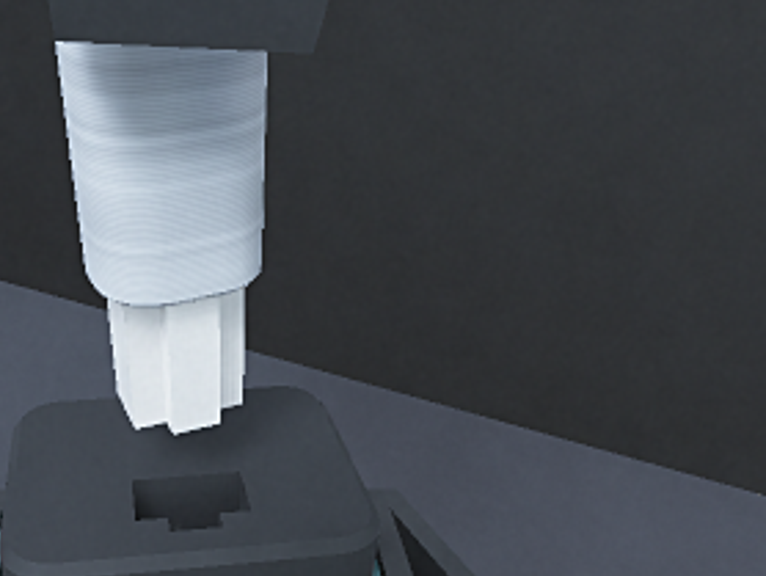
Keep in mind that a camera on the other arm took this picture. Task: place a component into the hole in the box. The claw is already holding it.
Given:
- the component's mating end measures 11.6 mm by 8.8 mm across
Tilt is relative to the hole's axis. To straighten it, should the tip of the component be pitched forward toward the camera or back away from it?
The tip should be pitched forward toward the camera.

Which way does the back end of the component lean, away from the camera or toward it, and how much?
Toward the camera, 6 degrees.

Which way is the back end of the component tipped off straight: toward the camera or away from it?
The back end is tipped toward the camera.

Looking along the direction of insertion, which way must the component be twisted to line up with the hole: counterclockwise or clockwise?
clockwise

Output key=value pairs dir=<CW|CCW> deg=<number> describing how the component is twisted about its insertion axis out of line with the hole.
dir=CCW deg=13

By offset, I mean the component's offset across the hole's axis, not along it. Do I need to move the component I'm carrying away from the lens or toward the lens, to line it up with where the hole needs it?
I need to move it toward the lens.

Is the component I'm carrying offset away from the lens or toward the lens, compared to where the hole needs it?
It's offset away from the lens.

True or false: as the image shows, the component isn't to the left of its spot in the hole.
False
